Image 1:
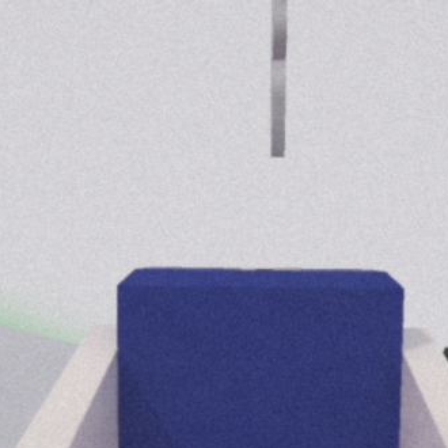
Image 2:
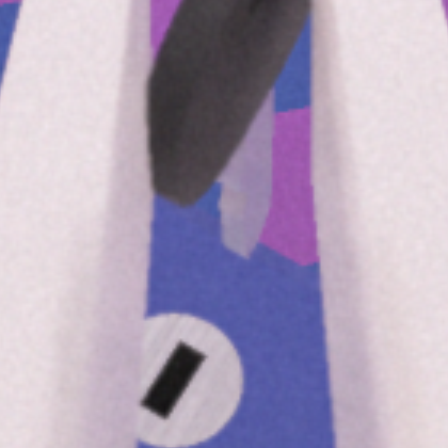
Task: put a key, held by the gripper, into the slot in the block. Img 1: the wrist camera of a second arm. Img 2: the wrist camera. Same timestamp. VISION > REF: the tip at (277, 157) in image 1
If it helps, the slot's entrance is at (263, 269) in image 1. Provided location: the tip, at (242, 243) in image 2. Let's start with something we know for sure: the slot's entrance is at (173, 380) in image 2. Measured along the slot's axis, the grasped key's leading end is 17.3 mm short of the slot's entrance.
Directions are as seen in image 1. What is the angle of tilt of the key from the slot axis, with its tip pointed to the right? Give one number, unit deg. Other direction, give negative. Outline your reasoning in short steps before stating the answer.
Tip at (277, 157)
20 mm back along its center line: (279, 23)
If it were straight, that would be at (279, 23)
The difference has a component of 0.0 px to the right
At about 6.5 px/mm, that's 0.0 / 6.5 = 0.0 mm
Its rear end leans asin(0.0 / 20) = 0° that way
Final answer: 0
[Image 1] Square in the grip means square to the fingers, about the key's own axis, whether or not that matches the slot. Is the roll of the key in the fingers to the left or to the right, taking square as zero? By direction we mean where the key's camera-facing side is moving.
left
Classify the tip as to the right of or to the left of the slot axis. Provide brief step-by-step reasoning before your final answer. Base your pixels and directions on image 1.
Tip at (277, 157), slot at (263, 269)
Gap along the axis ≈ 17.3 mm
Pushed straight in, it lands at (275, 268)
Its miss has a component of 12.8 px to the right
Scale that way ≈ 6.44 px/mm
Offset = 12.8 / 6.44 = 2.0 mm
Final answer: right
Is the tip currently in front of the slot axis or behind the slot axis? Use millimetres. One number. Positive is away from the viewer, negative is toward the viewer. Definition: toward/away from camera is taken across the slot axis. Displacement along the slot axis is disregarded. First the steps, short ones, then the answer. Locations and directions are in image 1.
Image 1: tip at (277, 157), slot at (263, 269)
Image 2: tip at (242, 243), slot at (173, 380)
Let g be the gap along the axis, d the offset away from image 1's camera, and s the offset to the right in image 1
s ≈ 2.0 mm
In image 1 it looks 17.5 mm out along the axis: 1.0 g + 0.01 d = 17.5
In image 2 it looks 10.5 mm out along the axis: 0.3 g + 0.76 d - 0.57 s = 10.5
Solving: g = 17.4 mm, d = 8.4 mm
Final answer: 8.4
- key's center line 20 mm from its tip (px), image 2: (242, 147)
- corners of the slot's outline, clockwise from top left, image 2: (179, 339), (207, 355), (166, 421), (138, 404)
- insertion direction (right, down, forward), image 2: [0.01, 0.43, 0.90]
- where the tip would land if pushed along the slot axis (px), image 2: (242, 313)
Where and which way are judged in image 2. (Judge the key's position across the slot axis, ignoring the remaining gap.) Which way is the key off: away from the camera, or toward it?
away
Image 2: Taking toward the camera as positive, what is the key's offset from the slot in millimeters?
-5.8 mm
